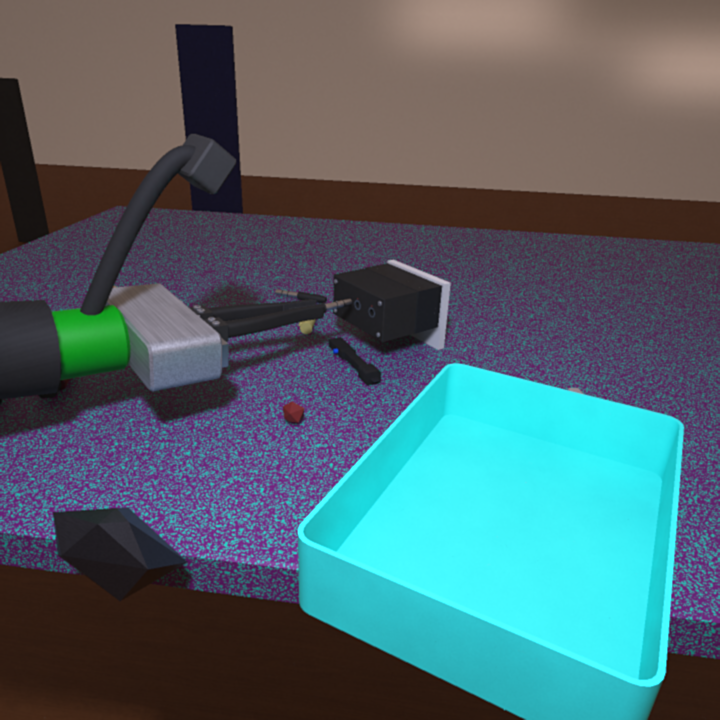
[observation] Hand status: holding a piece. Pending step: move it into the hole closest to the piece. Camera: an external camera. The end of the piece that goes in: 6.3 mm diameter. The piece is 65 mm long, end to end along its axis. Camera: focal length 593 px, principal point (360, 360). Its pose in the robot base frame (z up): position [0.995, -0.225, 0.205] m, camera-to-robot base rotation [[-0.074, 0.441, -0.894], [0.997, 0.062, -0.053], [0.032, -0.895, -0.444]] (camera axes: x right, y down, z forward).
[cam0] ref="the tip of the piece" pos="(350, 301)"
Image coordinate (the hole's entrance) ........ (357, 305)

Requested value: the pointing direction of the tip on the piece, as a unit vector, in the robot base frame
[-0.65, 0.76, 0.00]
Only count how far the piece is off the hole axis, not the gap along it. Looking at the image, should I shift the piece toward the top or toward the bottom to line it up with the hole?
Shift it toward the bottom of the image.
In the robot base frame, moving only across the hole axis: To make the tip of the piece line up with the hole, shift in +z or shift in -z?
-z
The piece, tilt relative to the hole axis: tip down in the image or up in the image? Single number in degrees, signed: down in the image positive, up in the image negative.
0
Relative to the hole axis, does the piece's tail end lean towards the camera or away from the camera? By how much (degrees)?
0 deg
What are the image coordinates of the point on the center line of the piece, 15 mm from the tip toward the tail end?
(337, 304)
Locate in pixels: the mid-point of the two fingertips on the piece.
(318, 308)
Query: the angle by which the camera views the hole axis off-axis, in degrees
56
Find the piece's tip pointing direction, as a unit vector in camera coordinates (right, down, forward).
[0.81, -0.24, 0.54]
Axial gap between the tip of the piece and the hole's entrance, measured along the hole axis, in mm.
7 mm
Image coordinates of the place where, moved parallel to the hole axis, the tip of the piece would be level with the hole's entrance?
(356, 300)
